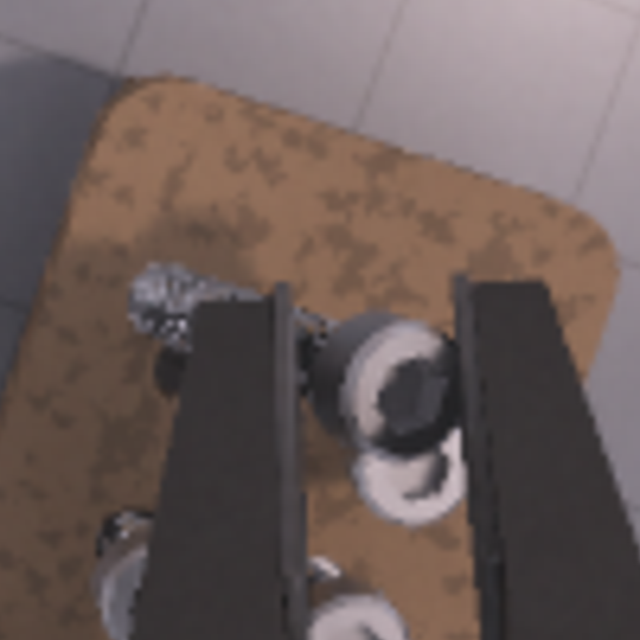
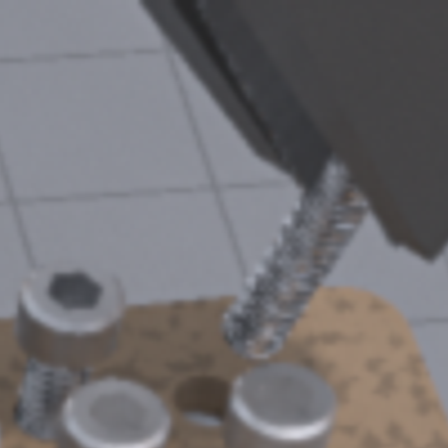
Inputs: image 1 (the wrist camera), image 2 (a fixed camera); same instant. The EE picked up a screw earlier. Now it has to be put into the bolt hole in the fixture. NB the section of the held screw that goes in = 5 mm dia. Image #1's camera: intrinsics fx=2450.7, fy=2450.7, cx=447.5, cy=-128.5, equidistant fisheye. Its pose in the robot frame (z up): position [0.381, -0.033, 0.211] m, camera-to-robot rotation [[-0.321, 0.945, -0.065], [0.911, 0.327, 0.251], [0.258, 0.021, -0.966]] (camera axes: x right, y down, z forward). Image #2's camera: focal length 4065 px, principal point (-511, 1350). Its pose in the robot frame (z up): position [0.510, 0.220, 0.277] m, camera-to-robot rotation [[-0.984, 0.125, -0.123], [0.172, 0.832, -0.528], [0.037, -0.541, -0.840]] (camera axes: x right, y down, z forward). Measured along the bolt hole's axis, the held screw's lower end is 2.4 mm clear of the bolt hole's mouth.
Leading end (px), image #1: (161, 300)
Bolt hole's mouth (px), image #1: (194, 369)
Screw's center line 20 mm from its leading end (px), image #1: (305, 355)
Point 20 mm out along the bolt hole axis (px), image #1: (249, 444)
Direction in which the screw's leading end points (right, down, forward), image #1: [-0.51, 0.00, 0.86]
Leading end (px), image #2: (251, 334)
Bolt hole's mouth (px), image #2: (207, 400)
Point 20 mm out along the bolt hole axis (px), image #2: (258, 198)
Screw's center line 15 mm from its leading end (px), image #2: (323, 221)
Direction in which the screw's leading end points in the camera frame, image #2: [-0.18, 0.32, 0.93]
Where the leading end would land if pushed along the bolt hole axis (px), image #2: (245, 357)
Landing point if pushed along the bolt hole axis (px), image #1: (155, 293)

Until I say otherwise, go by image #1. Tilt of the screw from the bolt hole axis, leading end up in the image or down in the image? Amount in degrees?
0.8 degrees down

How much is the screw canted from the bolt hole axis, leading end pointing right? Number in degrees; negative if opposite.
-16.0

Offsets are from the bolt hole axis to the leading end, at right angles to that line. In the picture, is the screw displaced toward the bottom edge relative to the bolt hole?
No

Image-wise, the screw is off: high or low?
High

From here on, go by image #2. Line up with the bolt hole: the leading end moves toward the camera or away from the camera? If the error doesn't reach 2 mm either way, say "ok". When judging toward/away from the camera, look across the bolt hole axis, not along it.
Toward

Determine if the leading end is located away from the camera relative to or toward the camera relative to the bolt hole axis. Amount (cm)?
0.6 cm away
